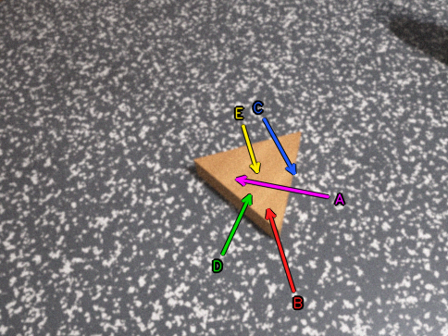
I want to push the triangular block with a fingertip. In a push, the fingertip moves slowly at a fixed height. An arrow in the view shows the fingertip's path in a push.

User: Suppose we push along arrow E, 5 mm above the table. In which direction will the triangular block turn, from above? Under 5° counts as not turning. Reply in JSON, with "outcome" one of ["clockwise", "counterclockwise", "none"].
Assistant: {"outcome": "none"}

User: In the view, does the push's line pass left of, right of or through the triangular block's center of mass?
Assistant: Through it

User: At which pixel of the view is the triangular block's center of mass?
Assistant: (258, 178)

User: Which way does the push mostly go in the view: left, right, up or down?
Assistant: down

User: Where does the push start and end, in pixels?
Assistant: From (243, 125) to (257, 171)
